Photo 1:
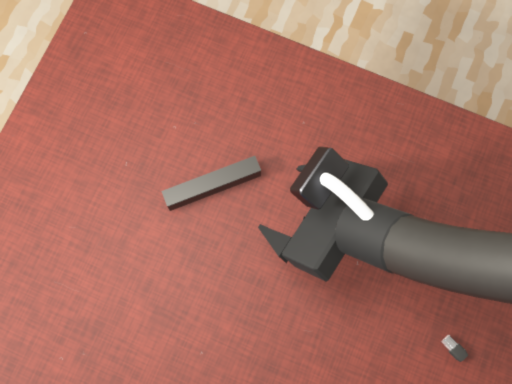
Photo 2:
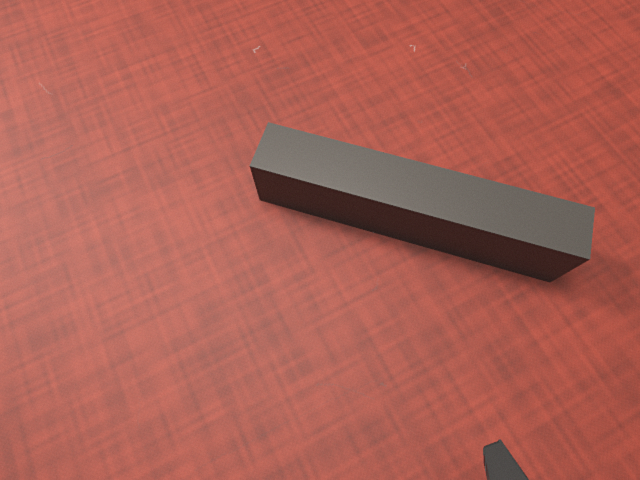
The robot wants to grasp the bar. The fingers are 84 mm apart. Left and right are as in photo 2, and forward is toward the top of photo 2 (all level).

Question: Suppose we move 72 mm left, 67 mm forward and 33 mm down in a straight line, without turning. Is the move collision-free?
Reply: No.
